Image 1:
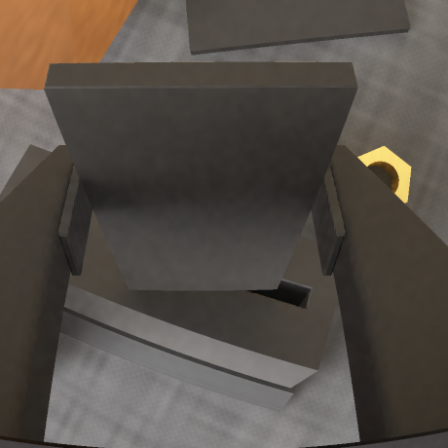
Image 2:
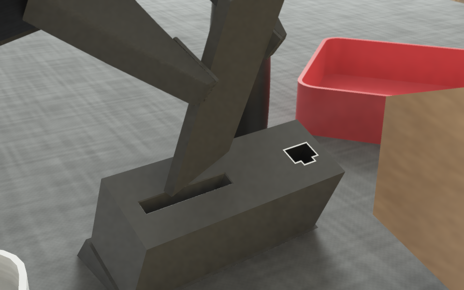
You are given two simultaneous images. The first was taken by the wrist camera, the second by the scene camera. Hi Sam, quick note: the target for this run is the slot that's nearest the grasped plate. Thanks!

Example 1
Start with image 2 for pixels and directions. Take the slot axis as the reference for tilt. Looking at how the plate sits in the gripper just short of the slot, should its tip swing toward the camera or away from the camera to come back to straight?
Its tip should swing 2° away from the camera.
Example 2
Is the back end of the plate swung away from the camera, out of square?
Yes
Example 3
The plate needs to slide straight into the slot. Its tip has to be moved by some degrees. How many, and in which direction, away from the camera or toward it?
2 degrees, away from the camera.
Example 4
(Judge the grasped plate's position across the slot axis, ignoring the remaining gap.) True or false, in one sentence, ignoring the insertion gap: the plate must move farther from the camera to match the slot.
False, it must not move farther from the camera.
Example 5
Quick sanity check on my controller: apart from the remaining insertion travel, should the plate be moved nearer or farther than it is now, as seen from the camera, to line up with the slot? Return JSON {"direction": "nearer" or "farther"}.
{"direction": "nearer"}
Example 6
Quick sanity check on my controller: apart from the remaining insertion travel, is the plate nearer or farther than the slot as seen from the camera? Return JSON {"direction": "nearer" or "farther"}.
{"direction": "farther"}
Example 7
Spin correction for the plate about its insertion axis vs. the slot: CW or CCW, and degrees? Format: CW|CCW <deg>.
CW 20
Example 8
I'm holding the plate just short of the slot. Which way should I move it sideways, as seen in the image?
Left.
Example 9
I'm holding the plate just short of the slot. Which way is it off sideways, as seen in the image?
Right.
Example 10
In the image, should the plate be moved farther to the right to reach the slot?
No
